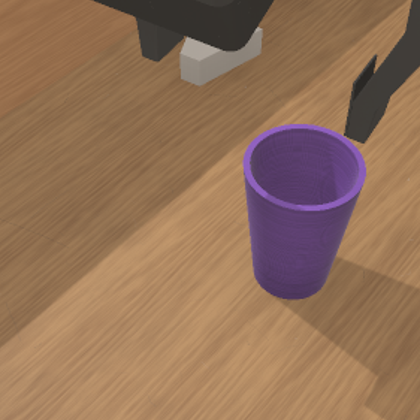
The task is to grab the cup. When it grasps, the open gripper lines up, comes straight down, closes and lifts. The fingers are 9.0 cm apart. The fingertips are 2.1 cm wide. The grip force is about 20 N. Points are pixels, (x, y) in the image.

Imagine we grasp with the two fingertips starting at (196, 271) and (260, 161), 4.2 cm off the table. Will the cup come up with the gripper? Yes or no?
No
